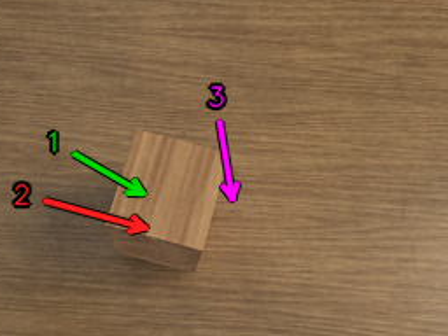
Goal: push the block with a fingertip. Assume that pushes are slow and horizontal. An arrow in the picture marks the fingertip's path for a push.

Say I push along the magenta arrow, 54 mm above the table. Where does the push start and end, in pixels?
From (219, 122) to (232, 198)

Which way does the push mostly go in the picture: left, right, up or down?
down

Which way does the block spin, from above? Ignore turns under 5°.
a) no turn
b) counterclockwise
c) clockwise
c
